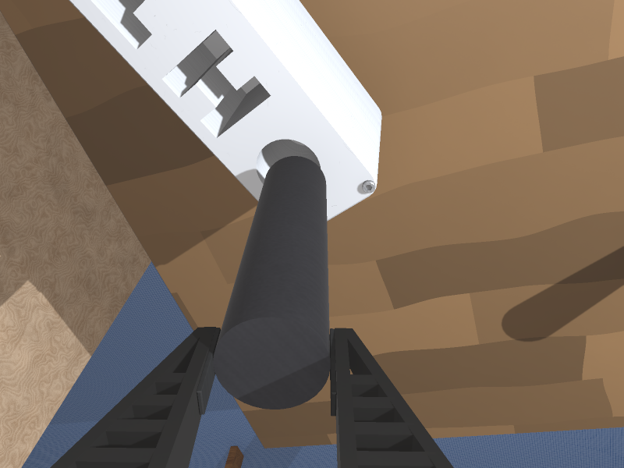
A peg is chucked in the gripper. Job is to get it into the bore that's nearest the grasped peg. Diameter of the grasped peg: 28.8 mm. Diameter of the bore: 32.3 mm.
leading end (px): (295, 185)
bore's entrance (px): (288, 169)
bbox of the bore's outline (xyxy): [256, 139, 320, 197]
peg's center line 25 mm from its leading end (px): (292, 206)
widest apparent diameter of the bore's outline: 66 px
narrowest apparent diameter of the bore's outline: 57 px
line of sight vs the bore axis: 30.2 degrees
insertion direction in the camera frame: [0.14, -0.58, 0.81]
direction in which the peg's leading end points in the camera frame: [0.02, -0.44, 0.90]
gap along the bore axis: 15.6 mm
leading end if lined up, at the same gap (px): (282, 185)
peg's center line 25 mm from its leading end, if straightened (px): (285, 215)
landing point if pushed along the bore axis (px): (300, 169)

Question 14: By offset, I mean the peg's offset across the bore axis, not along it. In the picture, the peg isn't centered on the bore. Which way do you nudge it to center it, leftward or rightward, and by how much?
Leftward, 5.7 mm

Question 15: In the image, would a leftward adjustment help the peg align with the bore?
Yes

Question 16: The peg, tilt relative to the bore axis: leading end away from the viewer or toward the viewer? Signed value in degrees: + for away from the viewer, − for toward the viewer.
11.3

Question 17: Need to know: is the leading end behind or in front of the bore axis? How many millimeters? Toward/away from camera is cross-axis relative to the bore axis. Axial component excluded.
2.1 mm in front

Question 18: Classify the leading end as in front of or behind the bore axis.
in front

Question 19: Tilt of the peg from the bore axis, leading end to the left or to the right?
left

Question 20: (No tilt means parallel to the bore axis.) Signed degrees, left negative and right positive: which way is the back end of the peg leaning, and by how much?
+3.5°
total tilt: 11.8 degrees
